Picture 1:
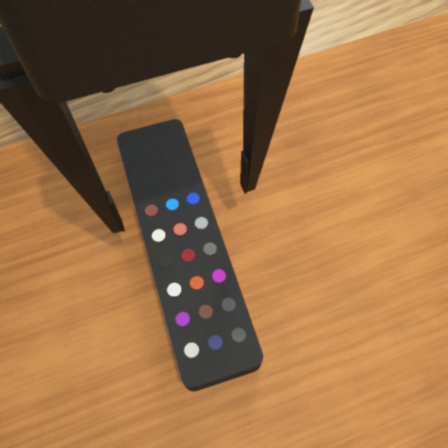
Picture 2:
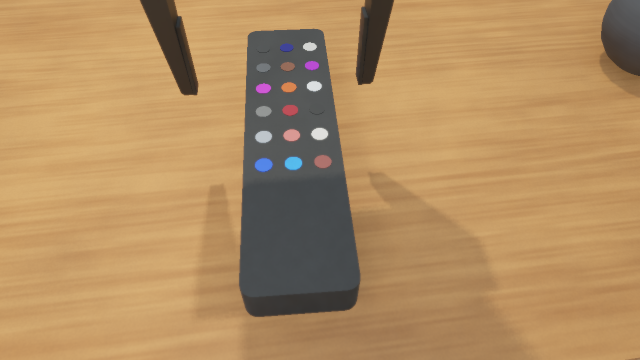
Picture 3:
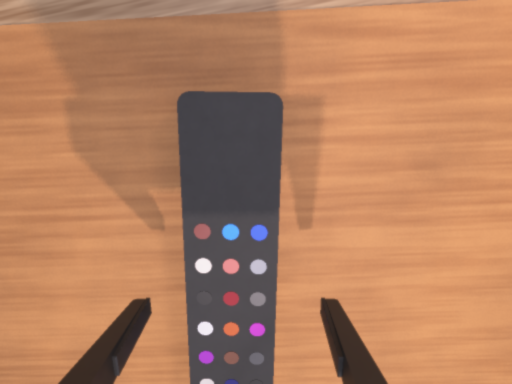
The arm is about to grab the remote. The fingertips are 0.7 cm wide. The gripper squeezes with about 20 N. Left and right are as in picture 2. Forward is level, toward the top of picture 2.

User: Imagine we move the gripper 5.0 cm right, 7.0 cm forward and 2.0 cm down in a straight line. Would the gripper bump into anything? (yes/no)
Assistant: no
